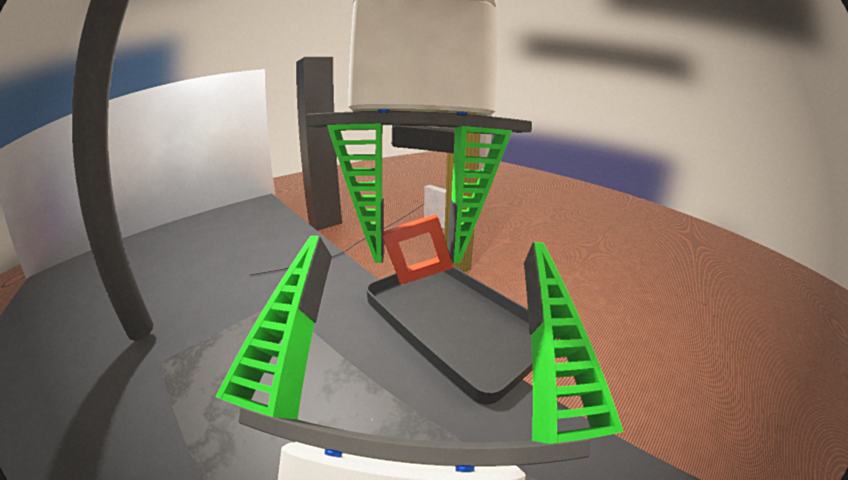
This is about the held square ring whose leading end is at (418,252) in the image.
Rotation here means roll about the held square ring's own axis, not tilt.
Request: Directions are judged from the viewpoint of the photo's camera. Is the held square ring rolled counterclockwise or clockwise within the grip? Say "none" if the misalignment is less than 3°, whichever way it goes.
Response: Counterclockwise
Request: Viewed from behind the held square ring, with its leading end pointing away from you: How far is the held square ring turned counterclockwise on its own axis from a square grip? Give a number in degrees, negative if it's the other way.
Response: -19
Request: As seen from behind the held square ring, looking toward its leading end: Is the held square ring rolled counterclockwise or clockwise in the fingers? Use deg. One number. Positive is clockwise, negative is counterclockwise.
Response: 19
